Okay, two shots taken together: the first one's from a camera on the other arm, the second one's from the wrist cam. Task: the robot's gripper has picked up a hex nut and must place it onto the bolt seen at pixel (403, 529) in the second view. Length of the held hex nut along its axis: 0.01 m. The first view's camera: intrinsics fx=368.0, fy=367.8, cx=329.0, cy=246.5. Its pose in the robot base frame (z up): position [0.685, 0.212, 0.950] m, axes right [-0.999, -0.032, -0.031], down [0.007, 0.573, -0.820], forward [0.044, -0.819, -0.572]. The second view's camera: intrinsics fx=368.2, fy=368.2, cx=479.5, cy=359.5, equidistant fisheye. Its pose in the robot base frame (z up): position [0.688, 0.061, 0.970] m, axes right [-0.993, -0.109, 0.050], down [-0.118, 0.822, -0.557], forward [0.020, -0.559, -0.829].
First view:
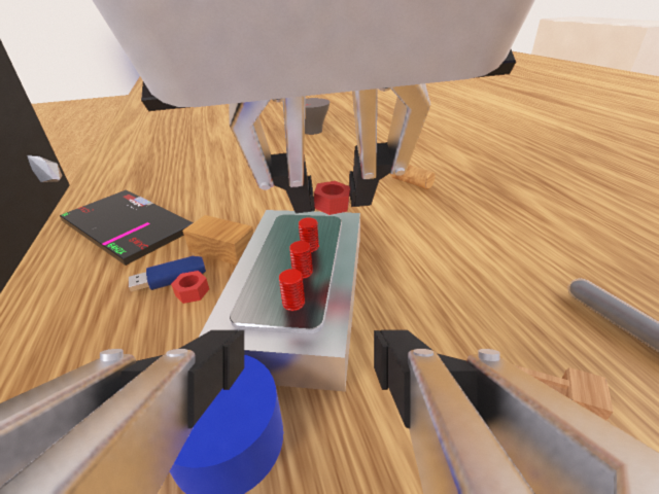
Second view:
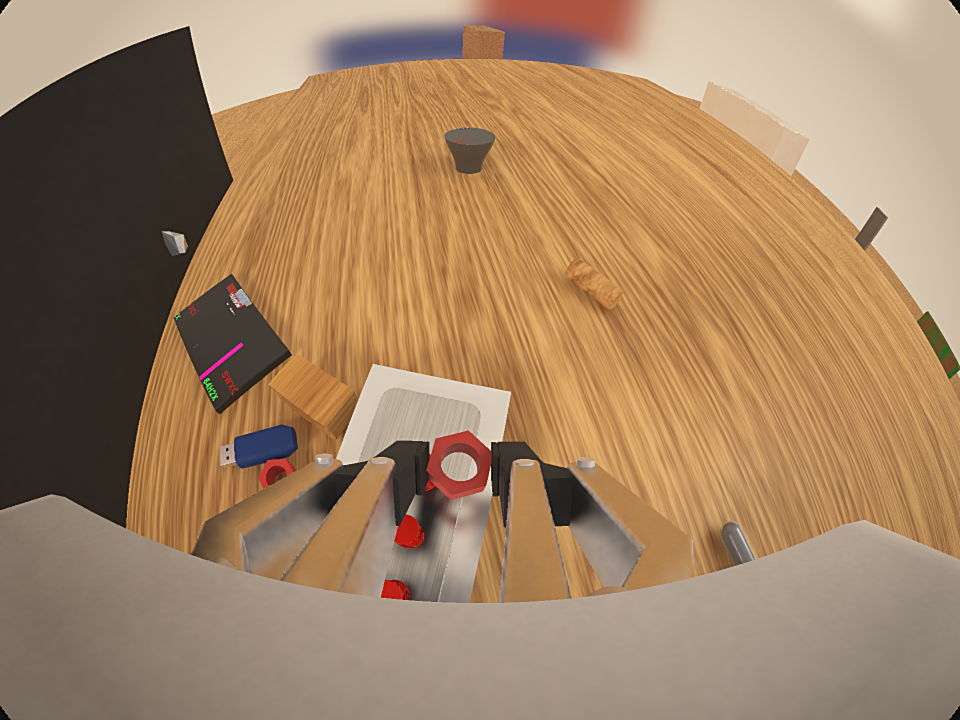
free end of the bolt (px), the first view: [300, 246]
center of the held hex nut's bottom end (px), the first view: [331, 205]
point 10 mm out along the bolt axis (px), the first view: [298, 230]
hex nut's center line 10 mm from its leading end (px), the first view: [332, 189]
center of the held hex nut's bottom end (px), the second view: [458, 469]
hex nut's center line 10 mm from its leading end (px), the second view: [460, 462]
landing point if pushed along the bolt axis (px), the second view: [458, 479]
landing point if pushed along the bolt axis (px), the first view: [332, 225]
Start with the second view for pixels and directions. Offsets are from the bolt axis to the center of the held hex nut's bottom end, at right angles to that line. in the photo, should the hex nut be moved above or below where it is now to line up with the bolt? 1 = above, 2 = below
2
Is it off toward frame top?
Yes
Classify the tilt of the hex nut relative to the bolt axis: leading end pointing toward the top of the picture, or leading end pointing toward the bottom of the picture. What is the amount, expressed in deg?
2 degrees up
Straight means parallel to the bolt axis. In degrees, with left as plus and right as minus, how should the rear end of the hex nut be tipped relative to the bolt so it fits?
+3°
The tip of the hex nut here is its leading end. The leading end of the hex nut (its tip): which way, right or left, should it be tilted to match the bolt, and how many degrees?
Right, 3°
